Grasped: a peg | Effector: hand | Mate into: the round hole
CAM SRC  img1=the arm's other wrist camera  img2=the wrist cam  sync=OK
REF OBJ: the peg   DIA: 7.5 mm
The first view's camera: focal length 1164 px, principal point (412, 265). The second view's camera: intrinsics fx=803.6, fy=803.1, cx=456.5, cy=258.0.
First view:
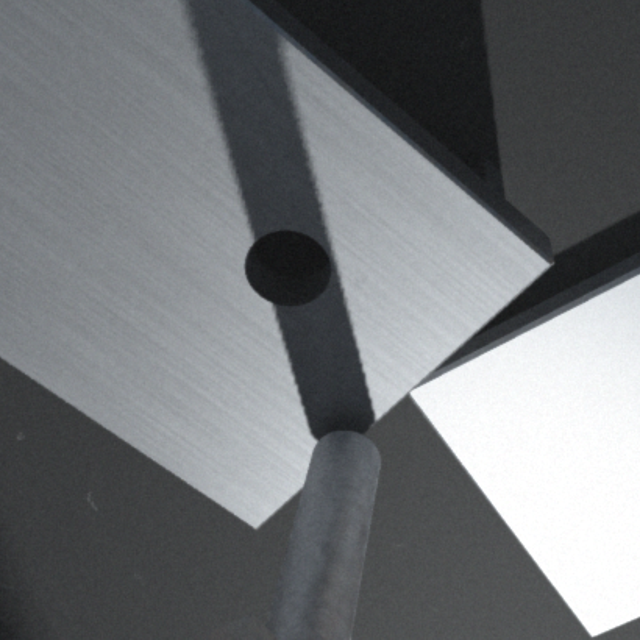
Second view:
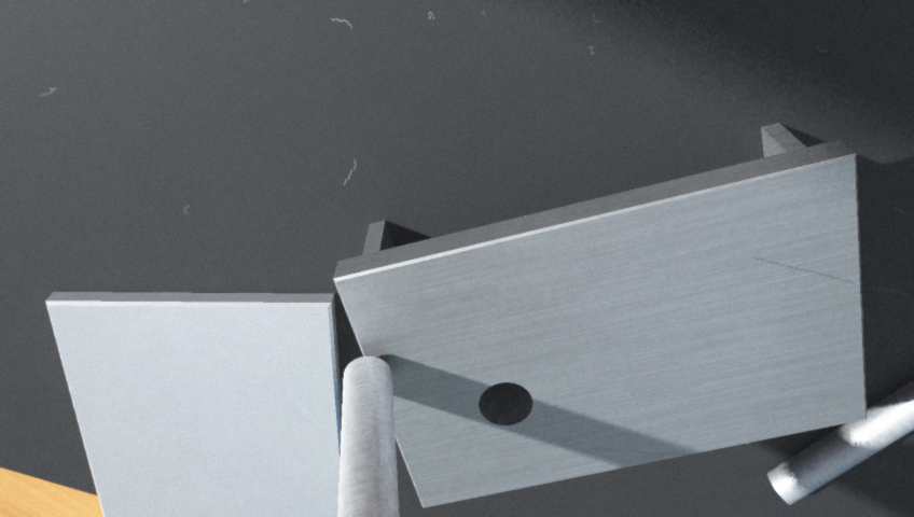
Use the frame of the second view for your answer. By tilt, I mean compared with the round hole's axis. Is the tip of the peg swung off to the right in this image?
No.

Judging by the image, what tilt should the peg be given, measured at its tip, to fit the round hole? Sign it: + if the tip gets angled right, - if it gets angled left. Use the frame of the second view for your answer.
6°

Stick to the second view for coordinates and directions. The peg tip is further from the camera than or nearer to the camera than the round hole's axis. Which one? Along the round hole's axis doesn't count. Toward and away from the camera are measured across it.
nearer

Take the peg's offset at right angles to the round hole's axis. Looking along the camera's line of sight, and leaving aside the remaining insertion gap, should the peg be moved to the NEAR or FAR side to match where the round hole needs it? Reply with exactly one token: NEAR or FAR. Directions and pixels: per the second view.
FAR

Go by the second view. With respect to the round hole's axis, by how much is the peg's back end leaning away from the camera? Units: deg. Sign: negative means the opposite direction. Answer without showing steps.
-1
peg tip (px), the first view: (346, 460)
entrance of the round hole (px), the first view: (287, 269)
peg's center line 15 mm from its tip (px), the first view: (327, 546)
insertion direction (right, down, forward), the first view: [0.01, -0.48, 0.88]
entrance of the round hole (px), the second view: (505, 404)
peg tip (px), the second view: (368, 376)
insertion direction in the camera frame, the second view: [0.00, -0.47, 0.88]
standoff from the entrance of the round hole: 0.0024 m
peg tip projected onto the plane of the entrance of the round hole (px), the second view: (369, 367)
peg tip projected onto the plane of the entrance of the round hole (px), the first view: (347, 446)
